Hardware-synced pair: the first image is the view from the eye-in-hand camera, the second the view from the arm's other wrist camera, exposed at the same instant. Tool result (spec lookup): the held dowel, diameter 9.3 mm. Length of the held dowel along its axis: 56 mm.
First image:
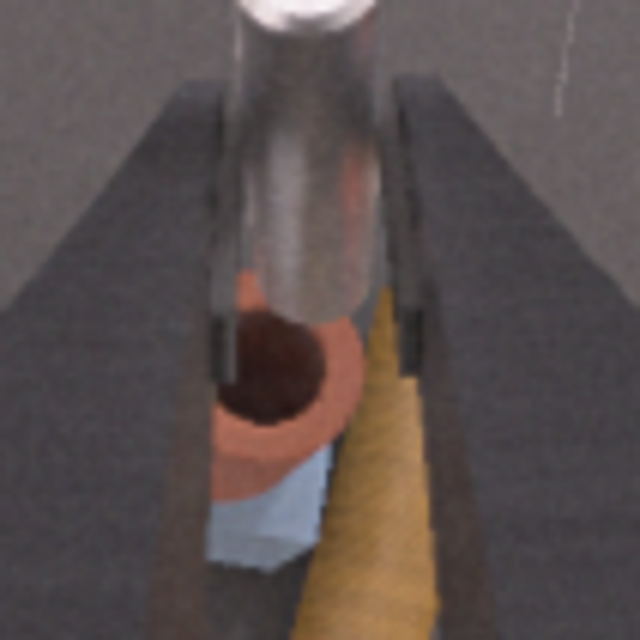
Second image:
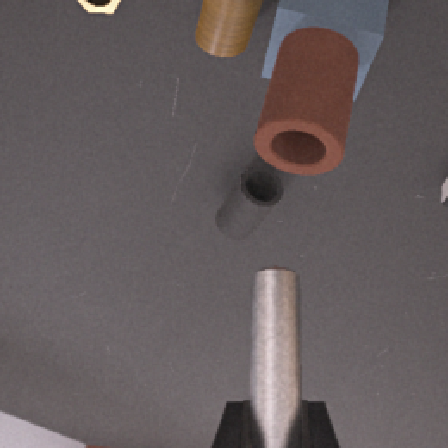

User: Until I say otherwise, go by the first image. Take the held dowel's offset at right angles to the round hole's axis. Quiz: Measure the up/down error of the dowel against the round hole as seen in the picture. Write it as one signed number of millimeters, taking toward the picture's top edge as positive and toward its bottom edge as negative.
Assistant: +2.1 mm

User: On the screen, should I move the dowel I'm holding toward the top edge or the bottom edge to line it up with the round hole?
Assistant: bottom

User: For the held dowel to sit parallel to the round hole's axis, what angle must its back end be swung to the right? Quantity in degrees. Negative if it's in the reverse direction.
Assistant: 11

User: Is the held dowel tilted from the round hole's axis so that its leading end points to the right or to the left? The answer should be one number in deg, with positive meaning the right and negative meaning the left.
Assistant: 11

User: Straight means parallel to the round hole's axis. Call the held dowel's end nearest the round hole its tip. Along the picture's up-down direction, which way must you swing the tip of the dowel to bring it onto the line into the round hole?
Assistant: Upward

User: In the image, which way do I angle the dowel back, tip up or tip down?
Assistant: Tip up

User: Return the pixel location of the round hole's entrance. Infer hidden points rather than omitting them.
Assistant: [265, 365]

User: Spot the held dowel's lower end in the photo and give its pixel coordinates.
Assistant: [314, 275]

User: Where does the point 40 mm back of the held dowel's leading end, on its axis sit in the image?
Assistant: [309, 69]

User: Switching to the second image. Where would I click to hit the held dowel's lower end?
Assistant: [275, 273]

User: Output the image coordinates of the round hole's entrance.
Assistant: [298, 149]

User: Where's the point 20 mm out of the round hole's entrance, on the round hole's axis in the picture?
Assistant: [280, 229]

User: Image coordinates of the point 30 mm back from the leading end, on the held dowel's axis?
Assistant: [275, 432]

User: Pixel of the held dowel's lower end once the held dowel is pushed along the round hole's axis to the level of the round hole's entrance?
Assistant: [300, 155]

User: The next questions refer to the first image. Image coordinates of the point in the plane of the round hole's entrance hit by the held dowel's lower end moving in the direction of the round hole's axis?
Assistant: [259, 343]

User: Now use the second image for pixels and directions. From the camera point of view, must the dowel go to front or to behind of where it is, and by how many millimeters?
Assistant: To front, 2.0 mm

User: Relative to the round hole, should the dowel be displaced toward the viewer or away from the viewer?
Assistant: Toward the viewer
